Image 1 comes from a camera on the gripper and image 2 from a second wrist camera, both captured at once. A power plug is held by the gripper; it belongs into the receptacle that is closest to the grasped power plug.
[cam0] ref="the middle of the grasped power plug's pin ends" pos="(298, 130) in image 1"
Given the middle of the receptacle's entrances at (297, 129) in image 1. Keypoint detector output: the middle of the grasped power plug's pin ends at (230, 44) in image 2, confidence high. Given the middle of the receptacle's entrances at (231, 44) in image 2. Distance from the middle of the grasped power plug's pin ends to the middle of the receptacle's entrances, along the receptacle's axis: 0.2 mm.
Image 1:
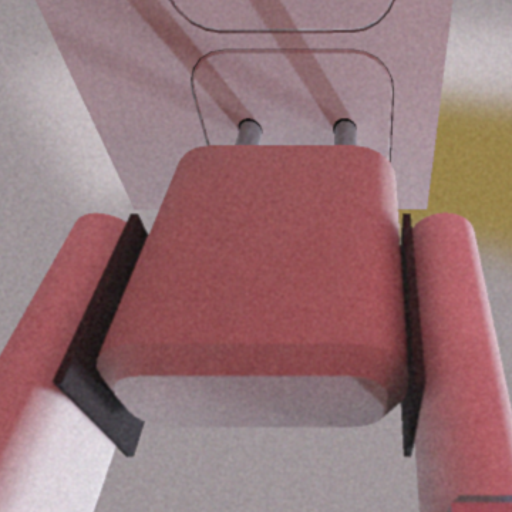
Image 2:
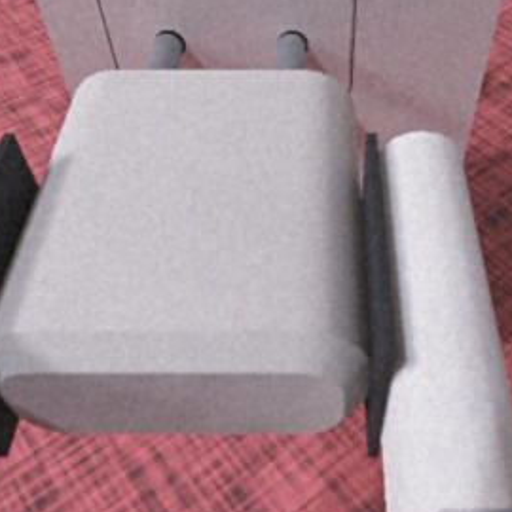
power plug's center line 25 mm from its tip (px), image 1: (285, 211)
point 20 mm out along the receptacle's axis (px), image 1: (288, 191)
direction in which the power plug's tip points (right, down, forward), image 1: [0.00, -0.78, 0.63]
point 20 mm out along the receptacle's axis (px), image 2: (218, 127)
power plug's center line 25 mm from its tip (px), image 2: (214, 153)
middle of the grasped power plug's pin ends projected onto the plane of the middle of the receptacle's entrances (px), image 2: (230, 43)
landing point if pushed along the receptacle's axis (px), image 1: (298, 129)

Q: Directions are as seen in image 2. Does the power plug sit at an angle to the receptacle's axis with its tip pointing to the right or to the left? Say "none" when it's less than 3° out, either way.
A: none
